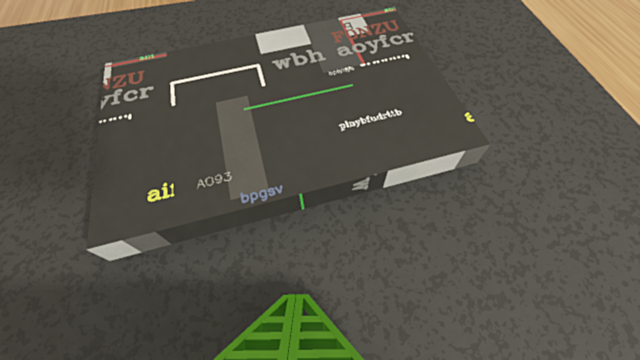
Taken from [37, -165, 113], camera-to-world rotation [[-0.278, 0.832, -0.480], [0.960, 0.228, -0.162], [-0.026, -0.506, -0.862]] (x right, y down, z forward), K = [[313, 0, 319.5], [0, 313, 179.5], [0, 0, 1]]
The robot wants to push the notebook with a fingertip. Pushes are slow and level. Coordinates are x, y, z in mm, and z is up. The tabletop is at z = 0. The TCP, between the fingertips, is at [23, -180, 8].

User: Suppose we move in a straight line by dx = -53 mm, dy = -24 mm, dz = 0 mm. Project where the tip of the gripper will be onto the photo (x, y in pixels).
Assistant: [281, 152]

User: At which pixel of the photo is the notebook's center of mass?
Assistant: [278, 109]

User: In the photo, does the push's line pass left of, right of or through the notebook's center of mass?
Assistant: Through it

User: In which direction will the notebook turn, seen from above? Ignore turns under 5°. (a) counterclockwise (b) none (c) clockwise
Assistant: b

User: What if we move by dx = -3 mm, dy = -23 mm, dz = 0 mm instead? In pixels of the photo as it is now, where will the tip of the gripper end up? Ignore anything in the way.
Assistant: [233, 271]
